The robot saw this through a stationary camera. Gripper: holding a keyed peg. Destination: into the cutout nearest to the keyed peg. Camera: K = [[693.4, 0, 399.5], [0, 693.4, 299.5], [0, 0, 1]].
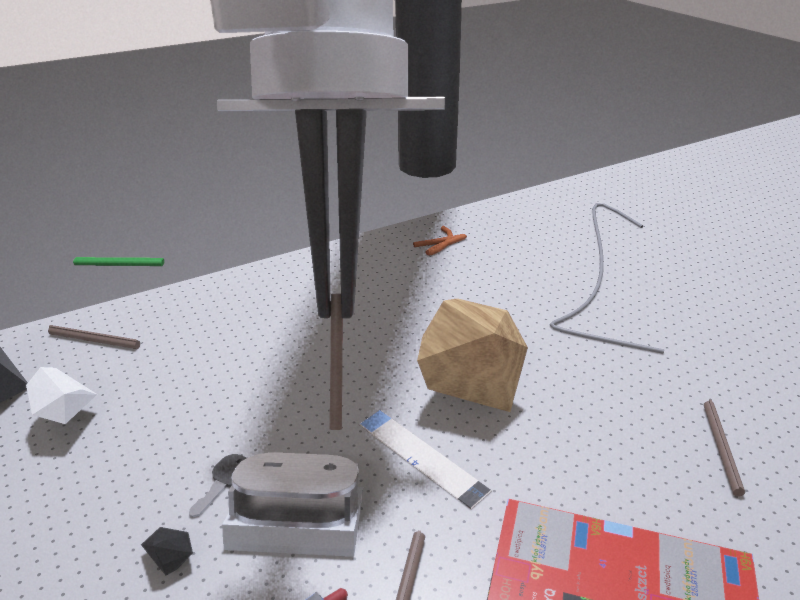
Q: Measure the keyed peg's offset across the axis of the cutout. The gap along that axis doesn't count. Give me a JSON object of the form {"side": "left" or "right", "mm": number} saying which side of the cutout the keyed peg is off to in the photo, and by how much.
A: {"side": "right", "mm": 3}
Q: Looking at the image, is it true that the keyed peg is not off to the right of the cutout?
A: No
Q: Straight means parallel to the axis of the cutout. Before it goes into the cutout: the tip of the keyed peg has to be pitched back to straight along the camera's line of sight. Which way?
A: Away from the lens
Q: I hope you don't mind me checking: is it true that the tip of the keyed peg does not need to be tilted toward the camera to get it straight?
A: Yes
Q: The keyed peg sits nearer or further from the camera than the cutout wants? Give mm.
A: Nearer, 4 mm.
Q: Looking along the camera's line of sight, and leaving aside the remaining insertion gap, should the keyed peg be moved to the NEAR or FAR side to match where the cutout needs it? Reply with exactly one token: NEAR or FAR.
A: FAR
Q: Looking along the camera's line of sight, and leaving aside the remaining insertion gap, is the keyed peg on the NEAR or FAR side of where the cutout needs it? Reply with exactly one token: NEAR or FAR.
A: NEAR
